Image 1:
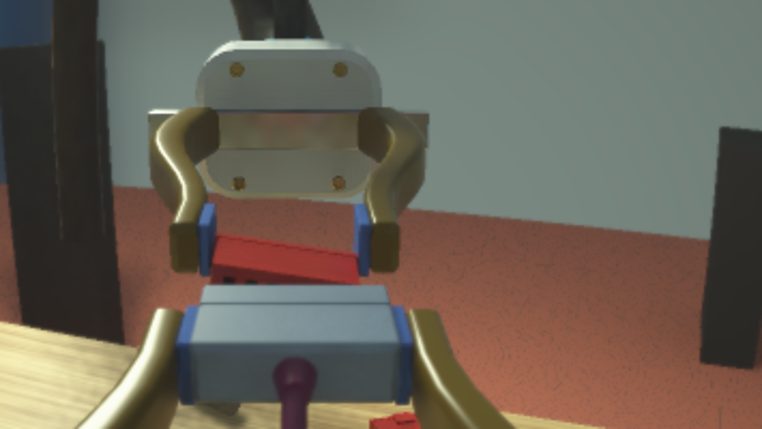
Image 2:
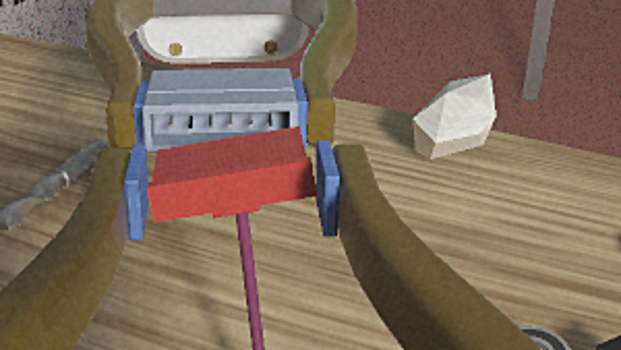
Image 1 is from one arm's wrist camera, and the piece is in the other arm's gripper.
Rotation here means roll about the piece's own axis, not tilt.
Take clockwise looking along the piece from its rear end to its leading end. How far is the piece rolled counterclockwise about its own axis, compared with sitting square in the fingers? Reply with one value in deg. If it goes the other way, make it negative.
9
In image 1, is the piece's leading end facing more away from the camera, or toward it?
Toward
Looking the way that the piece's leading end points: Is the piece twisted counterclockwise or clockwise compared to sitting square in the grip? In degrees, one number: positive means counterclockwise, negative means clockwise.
9
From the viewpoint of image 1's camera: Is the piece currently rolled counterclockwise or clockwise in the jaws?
Clockwise
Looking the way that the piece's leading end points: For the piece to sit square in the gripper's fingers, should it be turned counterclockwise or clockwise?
Clockwise
